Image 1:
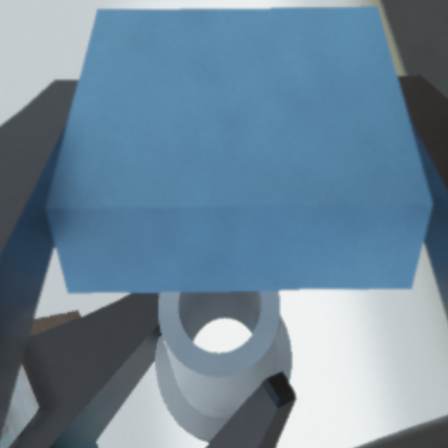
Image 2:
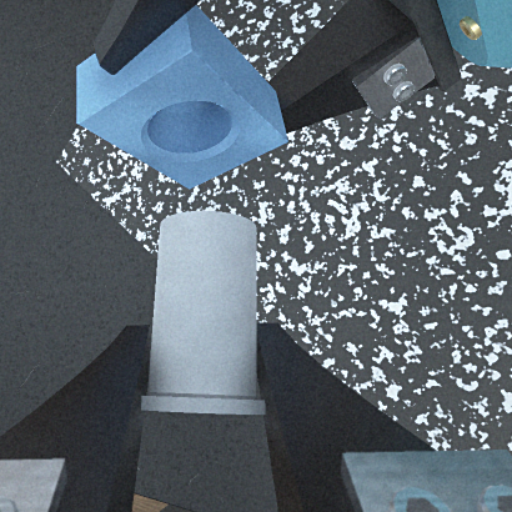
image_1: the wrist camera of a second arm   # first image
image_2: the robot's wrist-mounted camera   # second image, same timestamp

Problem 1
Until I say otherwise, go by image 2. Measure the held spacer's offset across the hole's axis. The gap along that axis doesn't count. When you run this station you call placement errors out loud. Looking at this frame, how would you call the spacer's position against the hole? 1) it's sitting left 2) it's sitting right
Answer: 2
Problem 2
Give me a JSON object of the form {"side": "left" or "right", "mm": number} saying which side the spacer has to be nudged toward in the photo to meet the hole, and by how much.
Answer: {"side": "left", "mm": 0.9}
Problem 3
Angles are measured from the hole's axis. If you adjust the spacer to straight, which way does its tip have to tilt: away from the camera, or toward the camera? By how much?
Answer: Away from the camera, 6 degrees
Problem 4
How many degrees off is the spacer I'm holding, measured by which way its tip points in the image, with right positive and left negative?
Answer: 10°
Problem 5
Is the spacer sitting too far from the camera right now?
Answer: No
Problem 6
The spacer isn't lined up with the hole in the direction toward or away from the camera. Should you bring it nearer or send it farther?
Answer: Farther
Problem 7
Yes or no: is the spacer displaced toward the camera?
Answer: Yes
